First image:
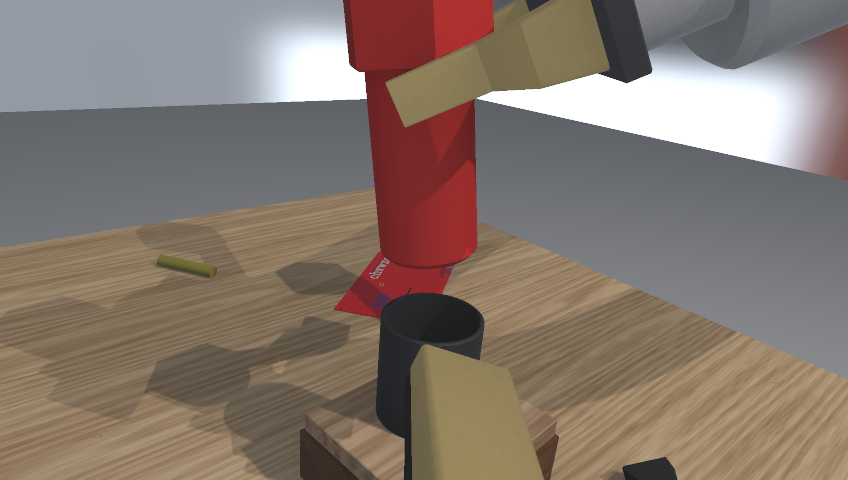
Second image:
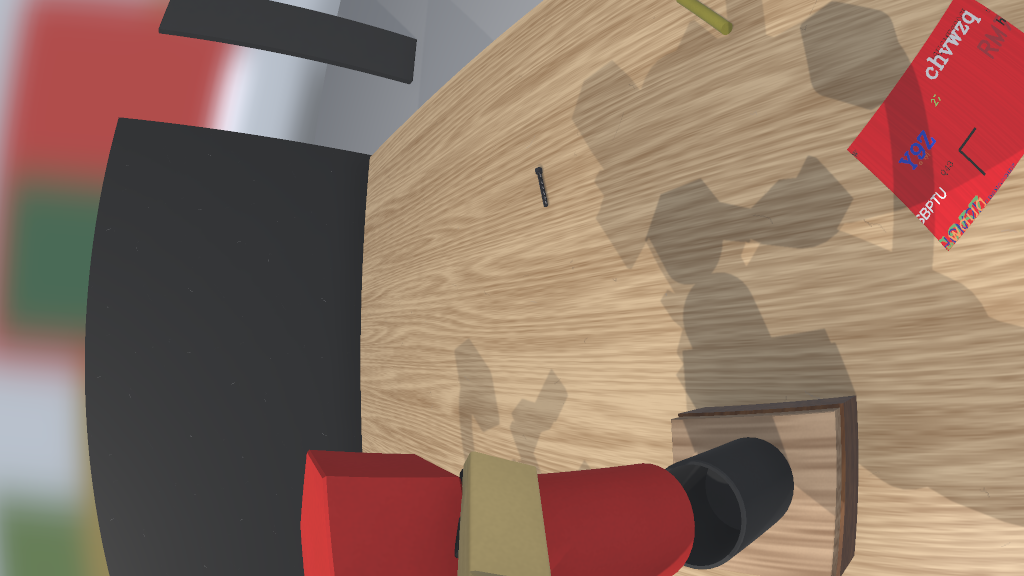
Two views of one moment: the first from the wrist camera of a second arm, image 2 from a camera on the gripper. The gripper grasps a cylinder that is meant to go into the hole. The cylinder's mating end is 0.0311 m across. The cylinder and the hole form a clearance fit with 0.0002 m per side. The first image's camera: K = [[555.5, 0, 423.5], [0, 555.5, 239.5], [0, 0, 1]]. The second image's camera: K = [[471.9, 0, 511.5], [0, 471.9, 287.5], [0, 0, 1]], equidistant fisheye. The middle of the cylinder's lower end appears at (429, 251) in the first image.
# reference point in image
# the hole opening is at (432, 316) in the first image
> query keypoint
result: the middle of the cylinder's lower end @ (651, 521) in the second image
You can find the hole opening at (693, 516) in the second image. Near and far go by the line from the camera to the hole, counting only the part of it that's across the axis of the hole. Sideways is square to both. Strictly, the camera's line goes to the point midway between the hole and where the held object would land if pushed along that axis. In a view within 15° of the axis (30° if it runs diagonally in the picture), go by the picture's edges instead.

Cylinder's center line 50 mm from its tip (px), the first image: (420, 91)
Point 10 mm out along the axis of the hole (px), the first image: (435, 289)
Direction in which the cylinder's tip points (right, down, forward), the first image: [0.05, 0.93, 0.37]
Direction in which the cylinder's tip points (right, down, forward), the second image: [0.86, 0.15, 0.49]
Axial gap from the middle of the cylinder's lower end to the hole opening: 21.2 mm
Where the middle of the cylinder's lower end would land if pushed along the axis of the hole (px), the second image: (695, 500)
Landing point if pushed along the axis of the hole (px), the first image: (423, 309)
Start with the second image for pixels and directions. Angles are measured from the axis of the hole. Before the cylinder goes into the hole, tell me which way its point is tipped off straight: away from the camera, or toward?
Toward
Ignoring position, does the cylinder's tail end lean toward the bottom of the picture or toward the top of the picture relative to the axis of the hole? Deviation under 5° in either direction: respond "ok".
Up
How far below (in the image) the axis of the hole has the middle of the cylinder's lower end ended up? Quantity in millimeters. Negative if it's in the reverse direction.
-4.0
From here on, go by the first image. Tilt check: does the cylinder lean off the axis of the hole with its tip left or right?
Right
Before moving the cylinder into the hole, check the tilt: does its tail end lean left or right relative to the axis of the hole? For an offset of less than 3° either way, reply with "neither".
Left
